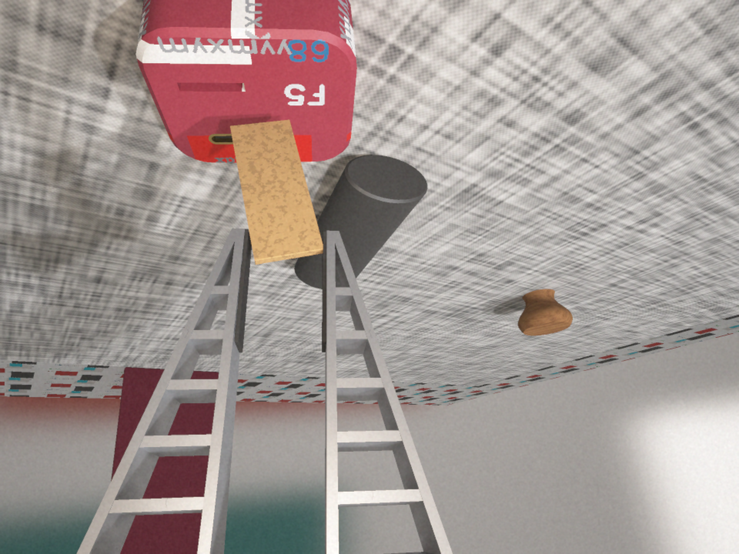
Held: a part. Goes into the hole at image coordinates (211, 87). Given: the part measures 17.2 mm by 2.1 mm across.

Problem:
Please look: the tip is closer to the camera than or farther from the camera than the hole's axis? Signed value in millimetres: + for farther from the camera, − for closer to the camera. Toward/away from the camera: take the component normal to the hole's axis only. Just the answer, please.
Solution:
4.2
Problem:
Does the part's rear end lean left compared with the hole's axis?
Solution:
no
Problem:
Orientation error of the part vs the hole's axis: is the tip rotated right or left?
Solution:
left
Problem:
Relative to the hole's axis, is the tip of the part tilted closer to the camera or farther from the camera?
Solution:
farther
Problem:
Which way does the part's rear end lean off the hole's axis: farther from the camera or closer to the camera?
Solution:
closer
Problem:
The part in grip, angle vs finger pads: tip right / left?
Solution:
left
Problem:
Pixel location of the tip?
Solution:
(260, 125)
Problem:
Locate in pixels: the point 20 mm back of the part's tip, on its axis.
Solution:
(271, 176)
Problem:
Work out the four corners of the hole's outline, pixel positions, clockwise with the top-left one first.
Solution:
(176, 82), (243, 83), (245, 91), (180, 91)
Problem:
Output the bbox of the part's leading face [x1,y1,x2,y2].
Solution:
[229, 119, 289, 131]
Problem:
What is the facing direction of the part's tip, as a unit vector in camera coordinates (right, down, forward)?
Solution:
[-0.26, -0.85, 0.46]
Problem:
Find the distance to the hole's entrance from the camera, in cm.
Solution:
15.2 cm
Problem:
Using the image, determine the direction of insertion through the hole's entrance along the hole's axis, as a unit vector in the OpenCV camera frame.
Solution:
[-0.08, -0.92, 0.39]
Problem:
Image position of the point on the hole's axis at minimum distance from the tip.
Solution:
(210, 108)
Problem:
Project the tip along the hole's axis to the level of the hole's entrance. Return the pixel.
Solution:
(260, 104)
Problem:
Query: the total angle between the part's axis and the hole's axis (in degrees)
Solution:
12
